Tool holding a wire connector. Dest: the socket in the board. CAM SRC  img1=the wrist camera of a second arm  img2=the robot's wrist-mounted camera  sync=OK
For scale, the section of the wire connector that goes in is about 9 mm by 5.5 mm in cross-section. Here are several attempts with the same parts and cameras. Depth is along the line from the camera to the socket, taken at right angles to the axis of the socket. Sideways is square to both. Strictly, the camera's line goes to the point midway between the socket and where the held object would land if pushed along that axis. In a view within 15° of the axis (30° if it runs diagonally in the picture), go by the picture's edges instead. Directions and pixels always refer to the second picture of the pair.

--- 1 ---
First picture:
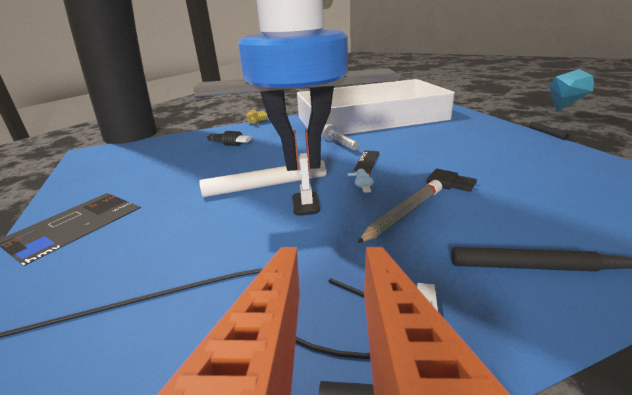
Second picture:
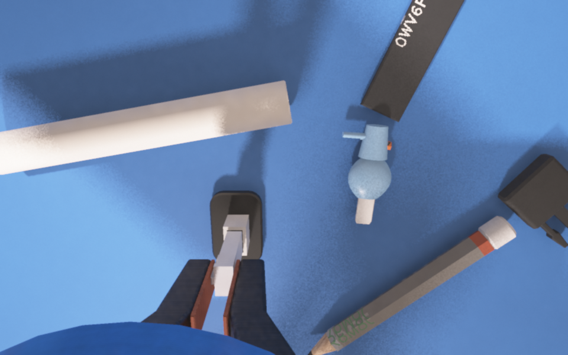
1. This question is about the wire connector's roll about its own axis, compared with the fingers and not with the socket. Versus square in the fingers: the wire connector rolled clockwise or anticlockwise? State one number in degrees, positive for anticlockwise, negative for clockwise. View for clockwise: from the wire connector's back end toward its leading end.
0.0
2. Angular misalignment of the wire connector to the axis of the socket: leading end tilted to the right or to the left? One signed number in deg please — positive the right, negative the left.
0.0
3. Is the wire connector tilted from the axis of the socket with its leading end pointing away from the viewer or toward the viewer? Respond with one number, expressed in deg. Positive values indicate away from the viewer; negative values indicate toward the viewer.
0.0
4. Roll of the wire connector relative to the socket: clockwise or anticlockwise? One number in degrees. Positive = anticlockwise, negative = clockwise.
0.0
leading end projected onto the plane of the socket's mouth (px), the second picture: (235, 241)

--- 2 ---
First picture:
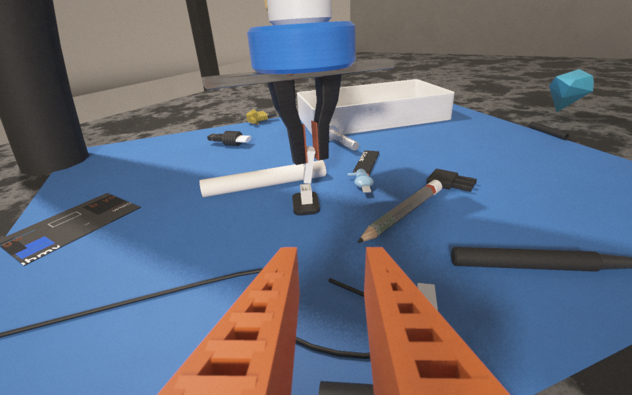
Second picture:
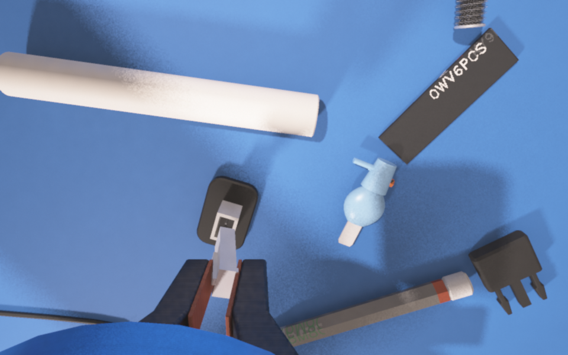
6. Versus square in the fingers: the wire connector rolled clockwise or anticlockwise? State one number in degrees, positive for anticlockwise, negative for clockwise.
-16.9
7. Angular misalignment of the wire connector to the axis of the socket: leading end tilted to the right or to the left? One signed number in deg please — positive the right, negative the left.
-10.0
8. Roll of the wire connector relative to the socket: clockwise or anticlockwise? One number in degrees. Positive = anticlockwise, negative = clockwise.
1.0
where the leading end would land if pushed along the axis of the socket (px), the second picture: (227, 230)

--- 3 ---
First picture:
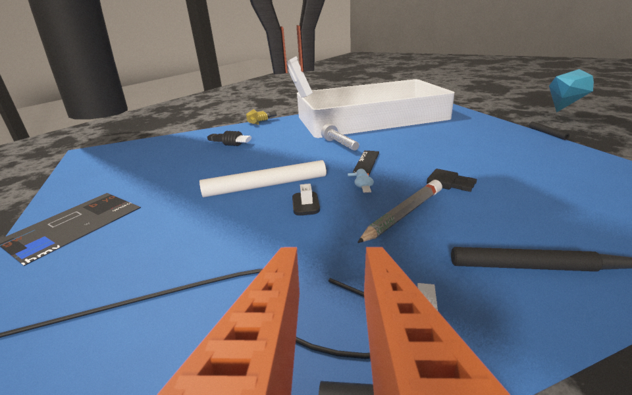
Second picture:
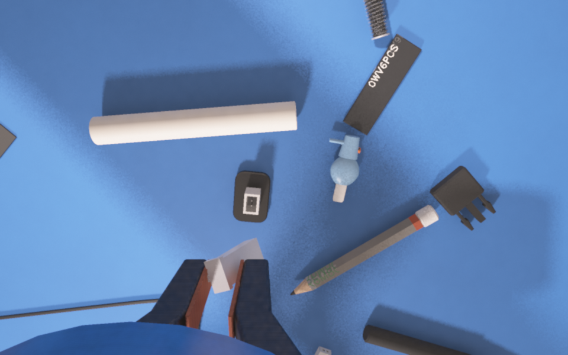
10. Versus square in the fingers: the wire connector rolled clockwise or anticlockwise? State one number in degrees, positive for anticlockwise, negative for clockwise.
20.6
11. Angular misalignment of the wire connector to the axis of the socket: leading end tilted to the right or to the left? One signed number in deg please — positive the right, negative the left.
22.6
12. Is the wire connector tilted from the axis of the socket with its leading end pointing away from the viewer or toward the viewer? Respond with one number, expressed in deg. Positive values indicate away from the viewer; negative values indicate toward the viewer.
4.8
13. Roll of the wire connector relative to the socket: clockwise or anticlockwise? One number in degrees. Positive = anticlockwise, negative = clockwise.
28.0
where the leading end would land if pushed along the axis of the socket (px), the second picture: (264, 191)

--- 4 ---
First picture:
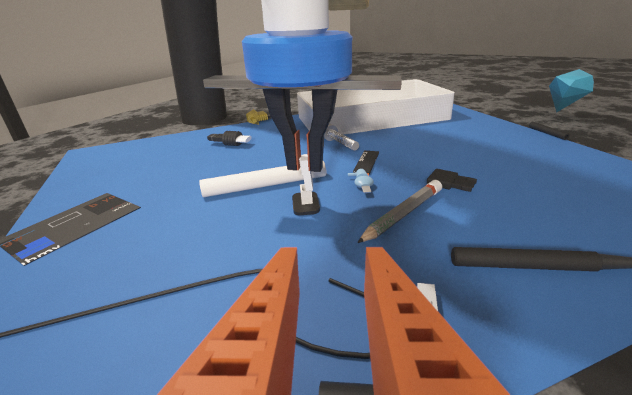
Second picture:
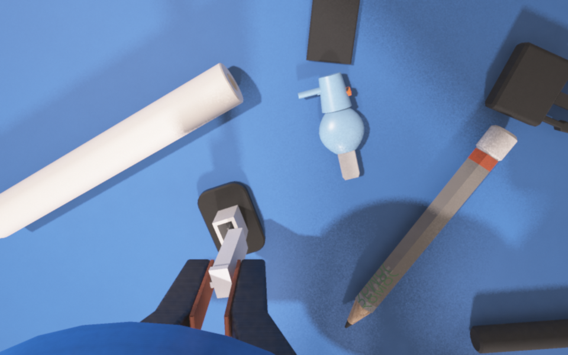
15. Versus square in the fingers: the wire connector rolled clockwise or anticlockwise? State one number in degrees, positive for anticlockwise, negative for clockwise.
11.1
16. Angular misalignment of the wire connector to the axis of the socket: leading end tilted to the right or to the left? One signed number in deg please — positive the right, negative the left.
2.0
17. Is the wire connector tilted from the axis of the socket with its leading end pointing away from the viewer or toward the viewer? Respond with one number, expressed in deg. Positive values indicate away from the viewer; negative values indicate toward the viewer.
-4.5
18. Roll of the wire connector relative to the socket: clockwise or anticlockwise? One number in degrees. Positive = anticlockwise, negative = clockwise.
-8.0
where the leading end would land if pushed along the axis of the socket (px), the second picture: (238, 237)
